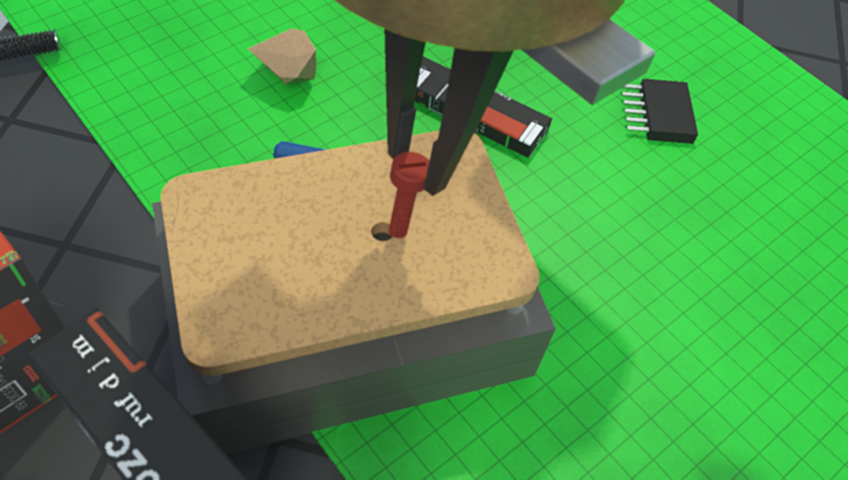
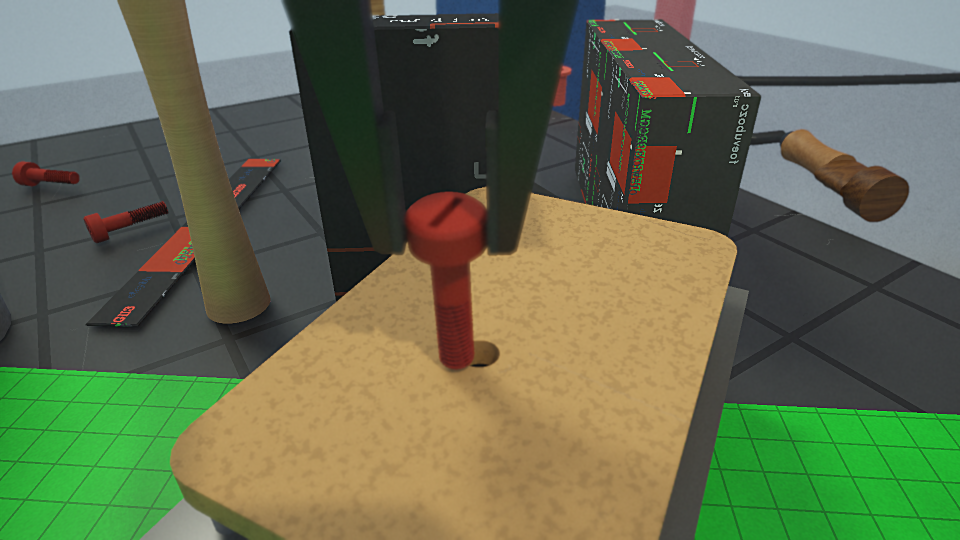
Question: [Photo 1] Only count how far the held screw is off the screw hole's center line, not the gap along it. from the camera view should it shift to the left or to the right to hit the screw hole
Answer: to the left

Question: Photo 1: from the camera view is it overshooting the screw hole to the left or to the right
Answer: to the right

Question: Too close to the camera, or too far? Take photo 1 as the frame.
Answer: Too close.

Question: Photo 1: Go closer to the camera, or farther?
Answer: Farther.

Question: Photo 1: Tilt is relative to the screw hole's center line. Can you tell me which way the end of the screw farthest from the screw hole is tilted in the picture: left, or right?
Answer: Right

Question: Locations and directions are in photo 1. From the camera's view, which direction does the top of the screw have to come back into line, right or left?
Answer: Left

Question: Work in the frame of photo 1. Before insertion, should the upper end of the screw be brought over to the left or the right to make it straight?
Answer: left

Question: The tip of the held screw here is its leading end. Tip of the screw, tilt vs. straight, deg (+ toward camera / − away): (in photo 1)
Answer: 4°

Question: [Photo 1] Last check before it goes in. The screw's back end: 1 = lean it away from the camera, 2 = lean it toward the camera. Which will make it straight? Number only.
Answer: 2
